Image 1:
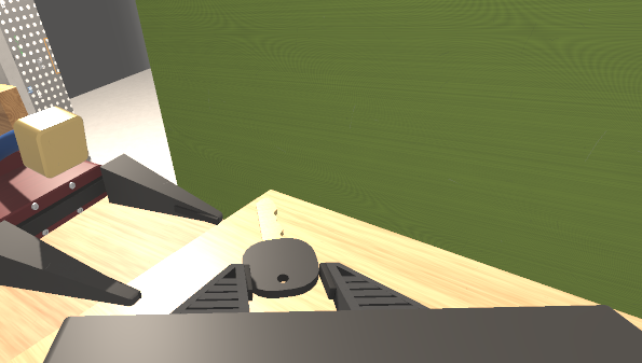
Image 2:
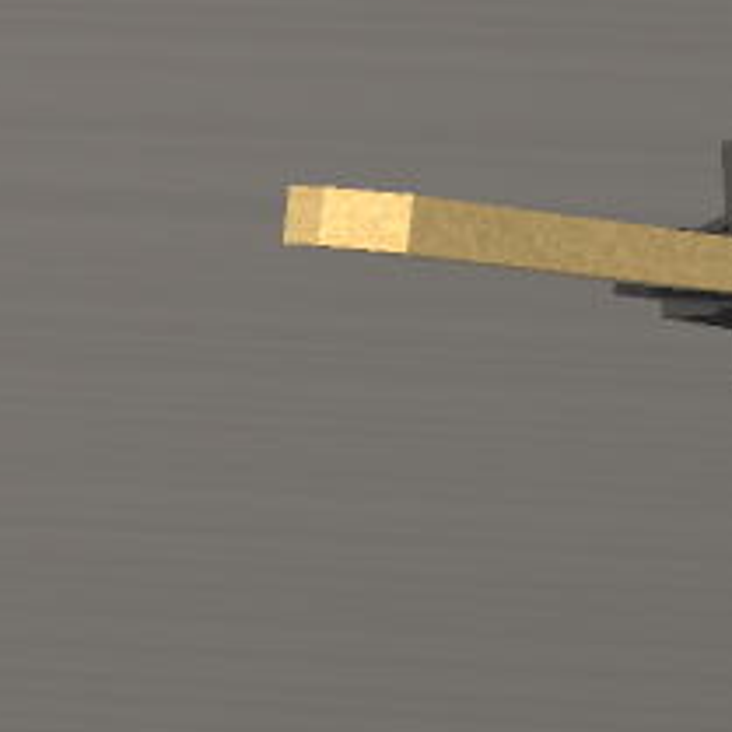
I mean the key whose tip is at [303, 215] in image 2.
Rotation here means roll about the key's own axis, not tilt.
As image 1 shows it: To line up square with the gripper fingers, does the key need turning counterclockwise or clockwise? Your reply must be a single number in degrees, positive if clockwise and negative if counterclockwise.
8
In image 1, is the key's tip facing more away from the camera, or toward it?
Away
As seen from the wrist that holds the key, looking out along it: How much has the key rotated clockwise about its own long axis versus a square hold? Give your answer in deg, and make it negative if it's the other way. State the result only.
-8
